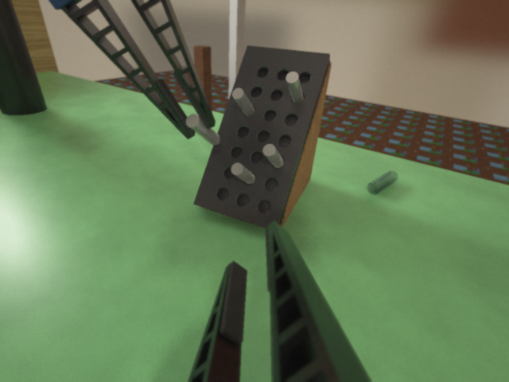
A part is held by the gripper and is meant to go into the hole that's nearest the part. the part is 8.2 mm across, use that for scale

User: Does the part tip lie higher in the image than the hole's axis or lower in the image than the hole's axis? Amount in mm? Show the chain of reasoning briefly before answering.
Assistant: Tip at (216, 141), hole at (236, 151)
Gap along the axis ≈ 28.5 mm
Pushed straight in, it lands at (231, 154)
Its miss has a component of 2.2 px down in the image
Scale that way ≈ 1.24 px/mm
Offset = 2.2 / 1.24 = 1.8 mm
So: Lower, 1.8 mm
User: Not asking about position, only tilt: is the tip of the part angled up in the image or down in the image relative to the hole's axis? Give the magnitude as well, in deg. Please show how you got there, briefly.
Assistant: Tip at (216, 141)
30 mm back along its center line: (195, 123)
If it were straight, that would be at (195, 123)
The difference has a component of 0.0 px up in the image
At about 1.62 px/mm, that's 0.0 / 1.62 = 0.0 mm
Its back end leans asin(0.0 / 30) = 0° that way
So: 0 degrees
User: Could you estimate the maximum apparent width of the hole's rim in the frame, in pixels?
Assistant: 12 px
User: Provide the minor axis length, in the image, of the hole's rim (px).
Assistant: 10 px
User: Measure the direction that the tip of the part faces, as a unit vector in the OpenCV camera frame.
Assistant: [0.28, 0.19, 0.94]
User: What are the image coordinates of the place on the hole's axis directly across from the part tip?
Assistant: (221, 138)
